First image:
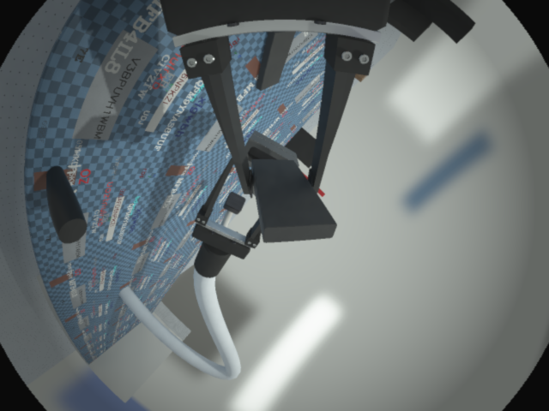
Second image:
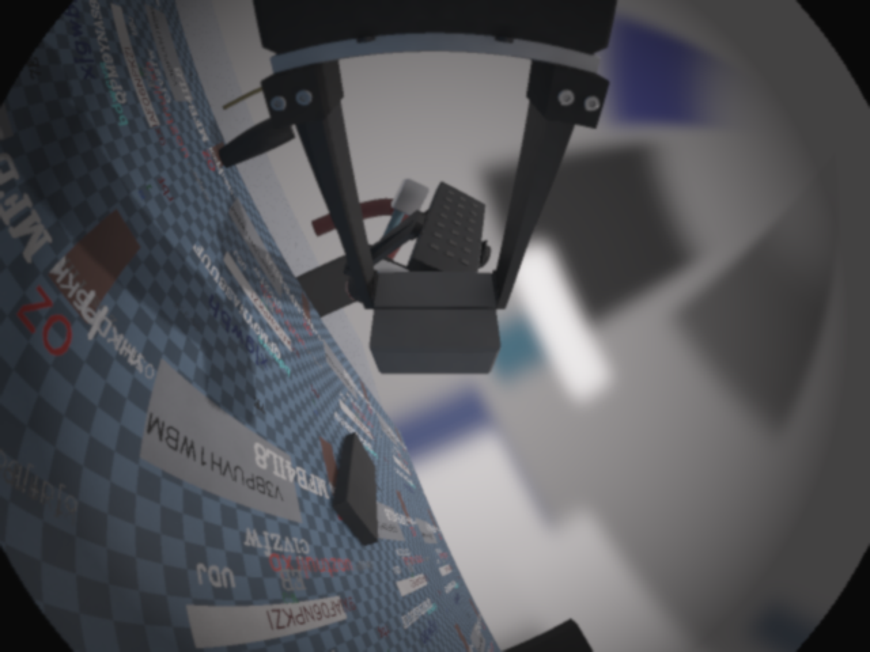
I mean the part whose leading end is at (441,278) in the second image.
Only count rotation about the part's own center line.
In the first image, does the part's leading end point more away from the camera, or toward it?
away
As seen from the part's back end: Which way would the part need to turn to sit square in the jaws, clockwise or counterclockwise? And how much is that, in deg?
counterclockwise, 7.0°
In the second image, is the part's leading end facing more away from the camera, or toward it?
toward
